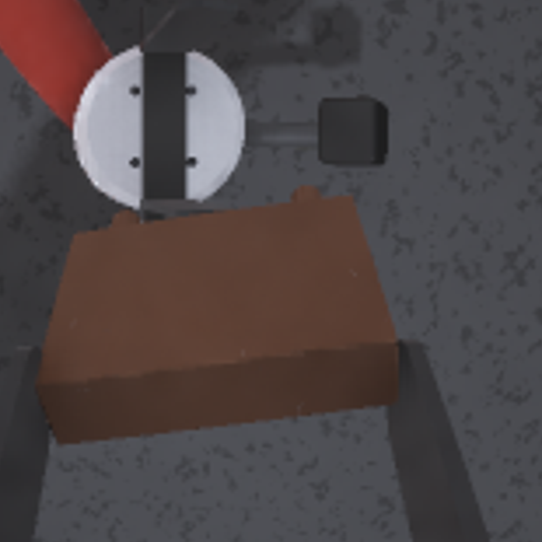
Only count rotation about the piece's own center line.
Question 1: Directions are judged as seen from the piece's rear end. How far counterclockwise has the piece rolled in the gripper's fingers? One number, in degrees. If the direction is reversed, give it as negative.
8
